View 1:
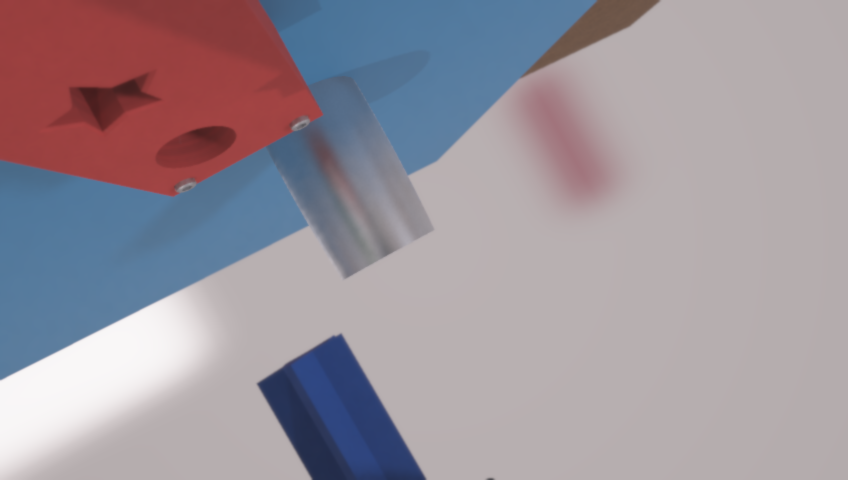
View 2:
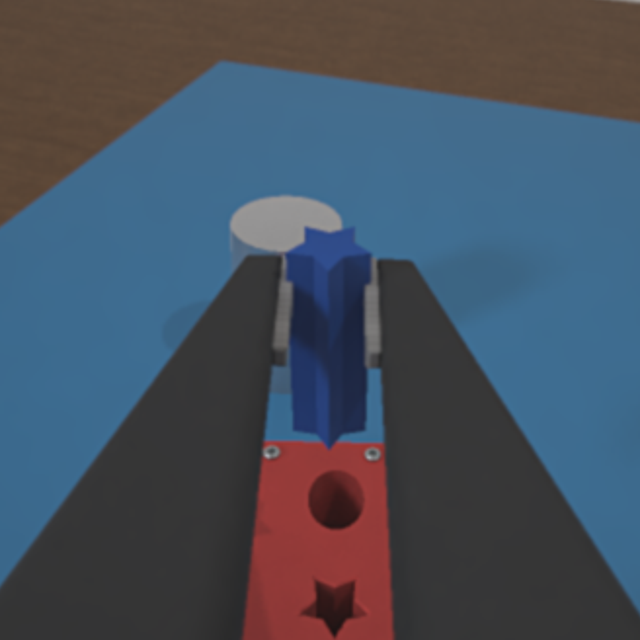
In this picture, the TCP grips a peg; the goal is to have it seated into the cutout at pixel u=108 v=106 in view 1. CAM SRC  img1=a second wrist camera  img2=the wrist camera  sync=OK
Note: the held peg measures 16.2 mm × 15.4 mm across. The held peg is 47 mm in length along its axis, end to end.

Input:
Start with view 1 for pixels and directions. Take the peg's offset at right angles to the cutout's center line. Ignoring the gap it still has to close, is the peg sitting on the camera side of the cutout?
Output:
No

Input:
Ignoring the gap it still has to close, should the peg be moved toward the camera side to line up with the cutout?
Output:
Yes

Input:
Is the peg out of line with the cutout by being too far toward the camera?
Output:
No

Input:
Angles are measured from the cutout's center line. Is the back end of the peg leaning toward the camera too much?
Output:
Yes

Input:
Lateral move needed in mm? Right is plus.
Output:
-7 mm

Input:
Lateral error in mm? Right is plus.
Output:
7 mm
